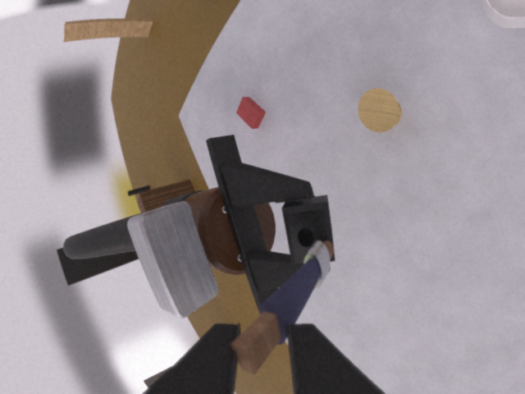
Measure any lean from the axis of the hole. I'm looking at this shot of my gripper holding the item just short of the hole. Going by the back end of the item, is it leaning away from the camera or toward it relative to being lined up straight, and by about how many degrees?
Away from the camera, 3.1°
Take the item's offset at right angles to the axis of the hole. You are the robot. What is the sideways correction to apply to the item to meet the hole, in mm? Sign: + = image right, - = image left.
-10.5 mm
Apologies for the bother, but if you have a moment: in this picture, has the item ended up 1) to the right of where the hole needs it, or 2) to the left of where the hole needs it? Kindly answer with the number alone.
1
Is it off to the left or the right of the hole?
right
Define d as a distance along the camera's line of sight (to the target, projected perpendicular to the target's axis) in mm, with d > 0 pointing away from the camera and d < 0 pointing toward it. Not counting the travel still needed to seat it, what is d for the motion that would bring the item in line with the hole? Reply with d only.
-4.7
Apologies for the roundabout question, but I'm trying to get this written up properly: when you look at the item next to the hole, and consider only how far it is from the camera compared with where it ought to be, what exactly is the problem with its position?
It's too far from the camera
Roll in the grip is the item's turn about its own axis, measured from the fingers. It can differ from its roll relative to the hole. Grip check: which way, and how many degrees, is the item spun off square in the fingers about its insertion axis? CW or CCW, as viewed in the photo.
CCW 12.9°
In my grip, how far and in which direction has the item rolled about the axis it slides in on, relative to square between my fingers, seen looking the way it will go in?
12.9° counterclockwise
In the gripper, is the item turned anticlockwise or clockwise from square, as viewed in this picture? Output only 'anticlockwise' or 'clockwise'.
anticlockwise
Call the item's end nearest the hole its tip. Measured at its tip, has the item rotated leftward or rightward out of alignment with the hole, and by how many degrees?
Rightward, 18.5°
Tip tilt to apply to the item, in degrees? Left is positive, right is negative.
+18.5°
